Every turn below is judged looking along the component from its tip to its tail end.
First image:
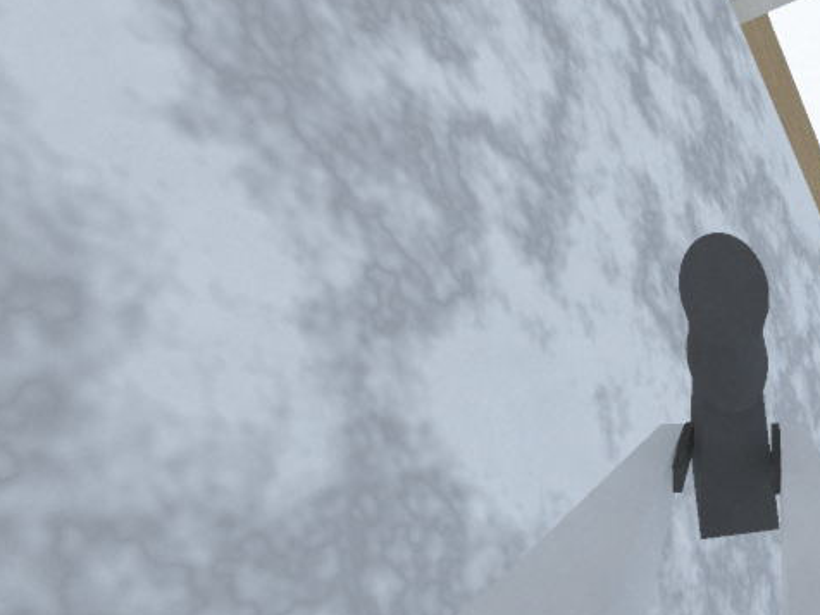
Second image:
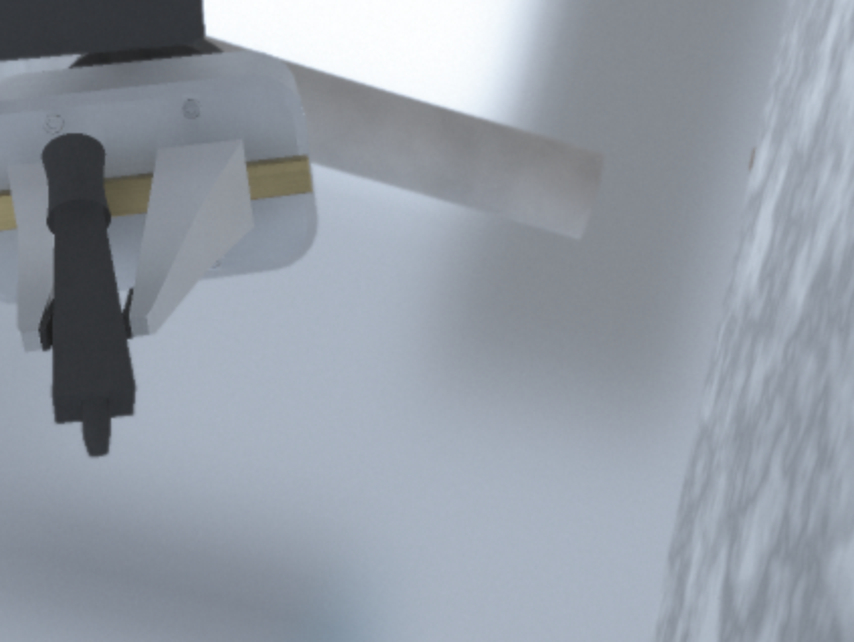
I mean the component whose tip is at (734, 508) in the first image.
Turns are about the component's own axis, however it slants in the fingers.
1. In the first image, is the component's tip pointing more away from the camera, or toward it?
away
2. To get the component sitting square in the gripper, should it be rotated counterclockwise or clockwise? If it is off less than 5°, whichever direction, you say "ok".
counterclockwise
